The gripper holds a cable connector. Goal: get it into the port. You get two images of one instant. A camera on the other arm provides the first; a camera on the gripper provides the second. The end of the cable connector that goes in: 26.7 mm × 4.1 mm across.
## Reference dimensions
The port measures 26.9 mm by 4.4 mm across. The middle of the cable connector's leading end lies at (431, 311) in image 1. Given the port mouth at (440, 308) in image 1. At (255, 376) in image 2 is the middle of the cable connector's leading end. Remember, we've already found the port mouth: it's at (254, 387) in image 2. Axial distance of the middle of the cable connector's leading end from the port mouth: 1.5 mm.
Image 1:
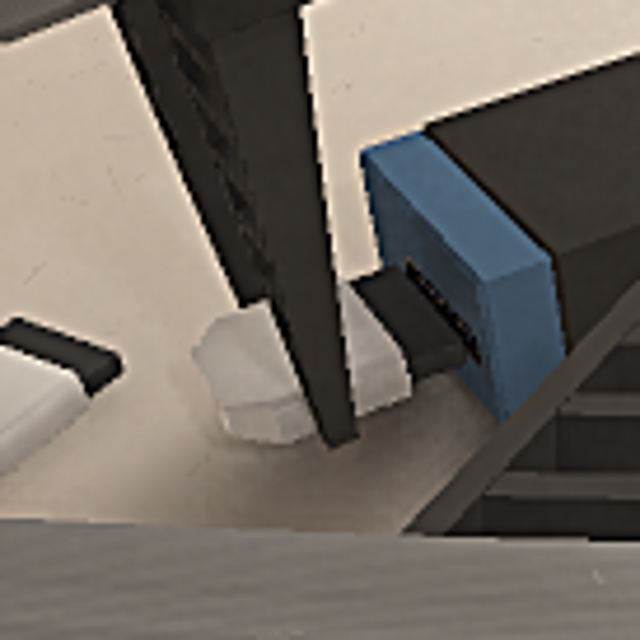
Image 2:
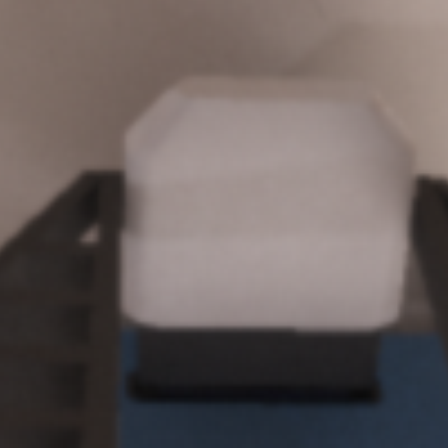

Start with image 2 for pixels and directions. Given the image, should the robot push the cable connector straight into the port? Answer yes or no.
Yes. It's lined up and straight, so guide it straight in.
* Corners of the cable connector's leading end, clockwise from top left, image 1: (396, 261), (464, 340), (469, 364), (400, 284)
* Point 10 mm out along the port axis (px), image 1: (379, 330)
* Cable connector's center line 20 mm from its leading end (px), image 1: (307, 357)
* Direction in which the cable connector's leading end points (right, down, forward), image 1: [0.88, -0.33, 0.34]
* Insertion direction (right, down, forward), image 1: [0.88, -0.33, 0.34]
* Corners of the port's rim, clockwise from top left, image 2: (134, 373), (370, 376), (375, 400), (133, 397)
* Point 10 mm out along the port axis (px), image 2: (260, 313)
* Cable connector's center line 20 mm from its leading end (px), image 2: (267, 221)
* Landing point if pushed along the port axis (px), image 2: (254, 387)
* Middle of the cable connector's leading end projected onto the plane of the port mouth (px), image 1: (440, 308)
